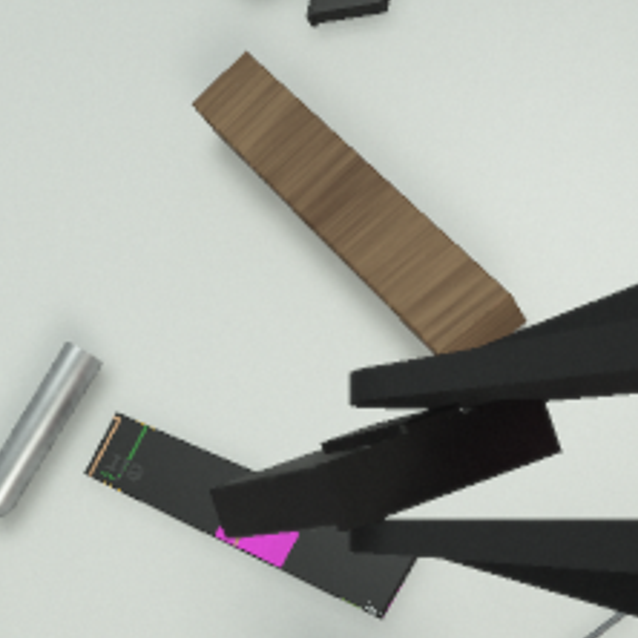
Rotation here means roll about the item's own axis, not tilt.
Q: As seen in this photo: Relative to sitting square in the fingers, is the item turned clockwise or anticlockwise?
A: Anticlockwise
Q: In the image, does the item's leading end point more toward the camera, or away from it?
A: Away
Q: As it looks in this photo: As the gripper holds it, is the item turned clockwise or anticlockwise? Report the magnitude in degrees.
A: Anticlockwise, 18°
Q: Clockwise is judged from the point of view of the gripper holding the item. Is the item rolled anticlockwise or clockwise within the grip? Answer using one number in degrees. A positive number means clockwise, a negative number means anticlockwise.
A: -18
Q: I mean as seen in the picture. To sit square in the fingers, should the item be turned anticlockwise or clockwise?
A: Clockwise
